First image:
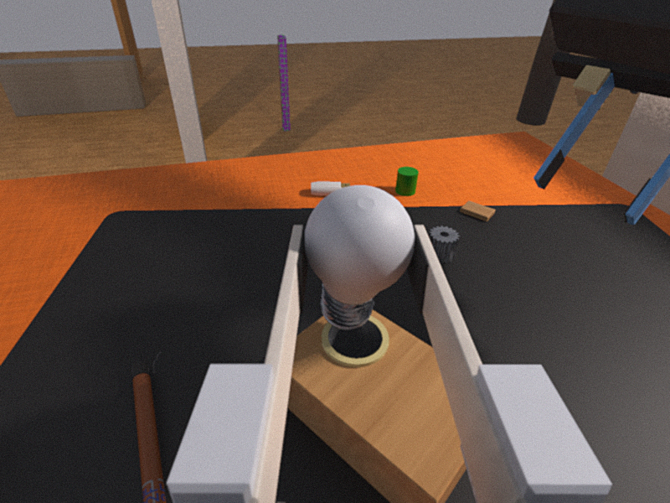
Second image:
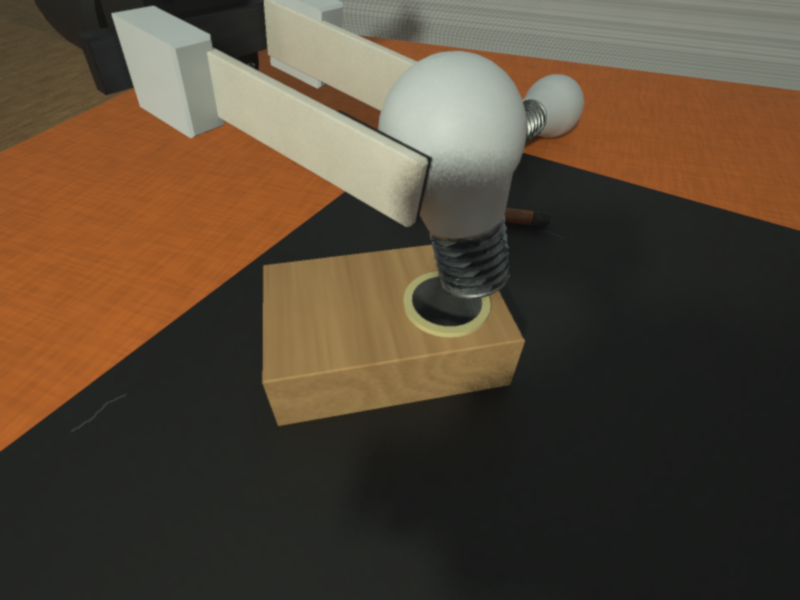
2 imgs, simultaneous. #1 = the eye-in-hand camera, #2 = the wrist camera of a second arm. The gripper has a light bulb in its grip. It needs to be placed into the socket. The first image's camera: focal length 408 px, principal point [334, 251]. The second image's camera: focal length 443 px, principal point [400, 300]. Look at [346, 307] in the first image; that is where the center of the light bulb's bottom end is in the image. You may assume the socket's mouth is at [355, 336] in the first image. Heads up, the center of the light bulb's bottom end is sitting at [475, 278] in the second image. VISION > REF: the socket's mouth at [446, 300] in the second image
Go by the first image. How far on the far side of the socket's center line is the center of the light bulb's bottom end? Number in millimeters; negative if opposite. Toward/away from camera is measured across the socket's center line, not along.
7.5
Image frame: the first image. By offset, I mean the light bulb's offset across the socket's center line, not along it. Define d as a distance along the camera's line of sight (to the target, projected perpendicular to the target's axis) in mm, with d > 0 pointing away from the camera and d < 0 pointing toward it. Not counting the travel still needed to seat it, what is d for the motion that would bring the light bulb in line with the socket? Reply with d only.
-7.5
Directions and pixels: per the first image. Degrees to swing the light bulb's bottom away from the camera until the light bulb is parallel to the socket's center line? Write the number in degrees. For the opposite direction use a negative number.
-15
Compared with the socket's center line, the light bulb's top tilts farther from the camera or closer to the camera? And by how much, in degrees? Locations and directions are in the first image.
closer, 15°
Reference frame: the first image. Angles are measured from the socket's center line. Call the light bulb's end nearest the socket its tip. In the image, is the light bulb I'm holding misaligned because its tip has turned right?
No
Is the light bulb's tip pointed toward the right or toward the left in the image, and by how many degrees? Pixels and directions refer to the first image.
Toward the left, 4°
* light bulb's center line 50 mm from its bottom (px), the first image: [357, 246]
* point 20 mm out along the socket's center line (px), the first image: [357, 307]
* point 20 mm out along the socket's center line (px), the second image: [451, 260]
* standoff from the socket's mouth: 12.2 mm
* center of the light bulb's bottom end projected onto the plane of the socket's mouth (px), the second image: [471, 301]
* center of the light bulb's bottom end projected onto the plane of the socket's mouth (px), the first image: [345, 324]
